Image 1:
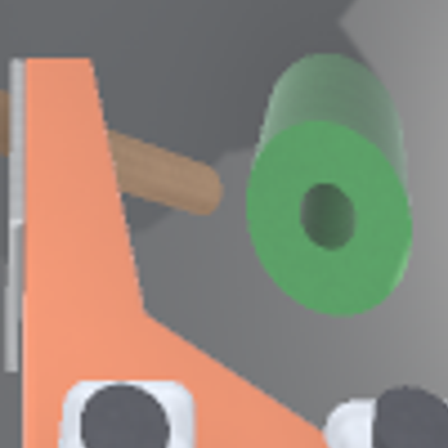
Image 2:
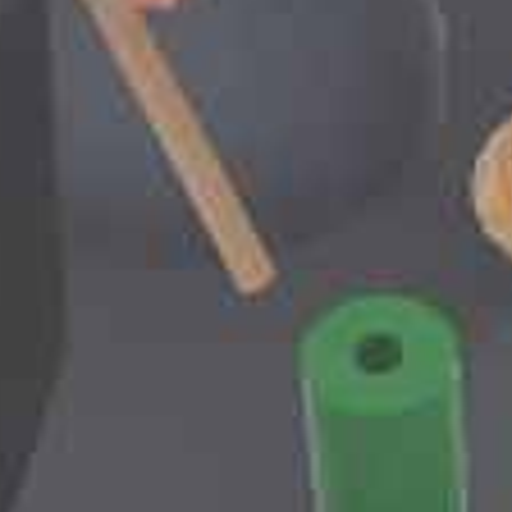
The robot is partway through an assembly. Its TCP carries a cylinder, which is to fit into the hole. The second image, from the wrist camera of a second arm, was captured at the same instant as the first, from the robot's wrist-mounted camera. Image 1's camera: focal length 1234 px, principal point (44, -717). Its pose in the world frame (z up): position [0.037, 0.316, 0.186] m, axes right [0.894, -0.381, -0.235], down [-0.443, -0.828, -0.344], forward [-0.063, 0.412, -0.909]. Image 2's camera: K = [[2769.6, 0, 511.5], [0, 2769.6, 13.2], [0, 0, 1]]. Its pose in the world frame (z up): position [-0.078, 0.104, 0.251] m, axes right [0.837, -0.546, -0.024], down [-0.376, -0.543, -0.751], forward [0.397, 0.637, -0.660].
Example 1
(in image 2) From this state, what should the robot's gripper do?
Swing the cylinder's back end 19.5° to the right and 20.2° toward the viewer, pivoting on its tip. Shift the cylinder 11.7 mm to the right and 3.5 mm toward the viewer. Then guide it straight in.
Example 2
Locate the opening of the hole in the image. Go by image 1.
(327, 216)
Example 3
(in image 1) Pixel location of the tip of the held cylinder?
(202, 189)
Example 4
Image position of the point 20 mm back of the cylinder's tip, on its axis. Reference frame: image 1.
(103, 156)
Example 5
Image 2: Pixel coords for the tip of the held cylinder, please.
(257, 281)
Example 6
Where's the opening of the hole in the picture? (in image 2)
(378, 353)
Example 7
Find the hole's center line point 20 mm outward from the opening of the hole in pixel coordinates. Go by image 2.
(367, 220)
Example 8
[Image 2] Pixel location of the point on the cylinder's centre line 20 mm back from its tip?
(173, 121)
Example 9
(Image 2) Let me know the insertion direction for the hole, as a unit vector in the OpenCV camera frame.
[0.02, 0.75, 0.66]
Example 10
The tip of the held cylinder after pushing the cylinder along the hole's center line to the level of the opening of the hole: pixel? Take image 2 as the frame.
(265, 341)
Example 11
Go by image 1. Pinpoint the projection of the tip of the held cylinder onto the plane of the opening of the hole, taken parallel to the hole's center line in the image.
(212, 161)
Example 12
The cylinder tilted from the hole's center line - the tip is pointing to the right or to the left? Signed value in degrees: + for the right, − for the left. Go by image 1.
23.9
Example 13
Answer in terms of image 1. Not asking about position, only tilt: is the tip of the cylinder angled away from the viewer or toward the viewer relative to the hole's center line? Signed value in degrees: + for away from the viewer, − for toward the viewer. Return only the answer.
14.6
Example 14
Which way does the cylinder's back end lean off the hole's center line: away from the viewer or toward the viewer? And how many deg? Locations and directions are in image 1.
14.6° toward
